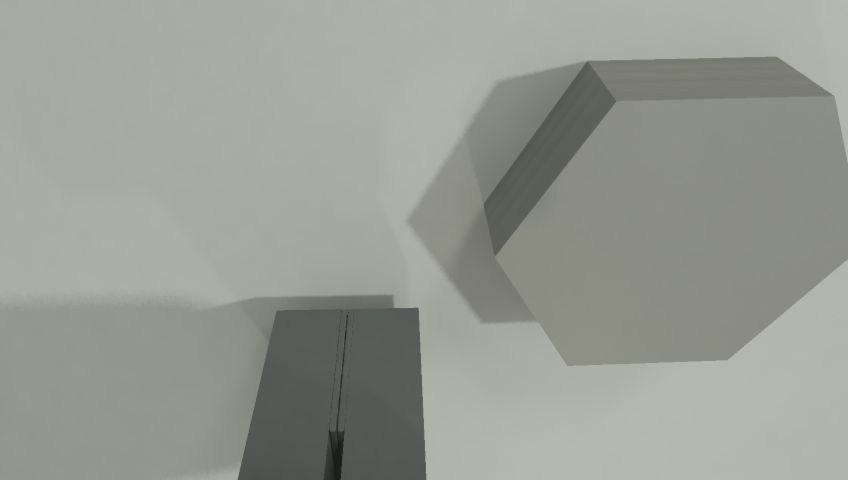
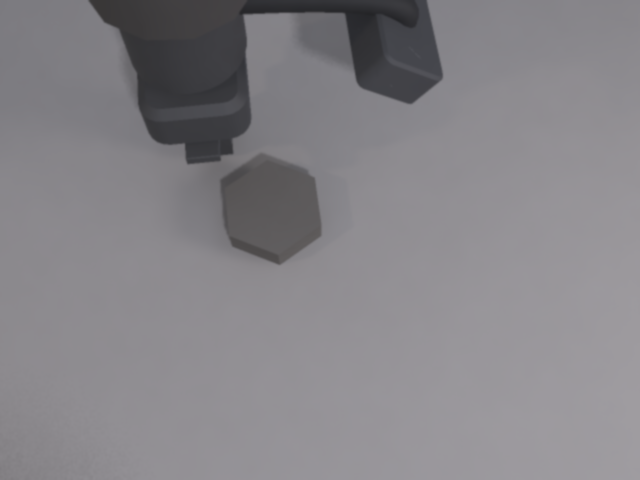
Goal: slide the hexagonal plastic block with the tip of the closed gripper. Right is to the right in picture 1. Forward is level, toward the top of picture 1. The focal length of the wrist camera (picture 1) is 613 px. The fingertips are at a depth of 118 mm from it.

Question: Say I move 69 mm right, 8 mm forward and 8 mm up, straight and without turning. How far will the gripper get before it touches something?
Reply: About 22 mm
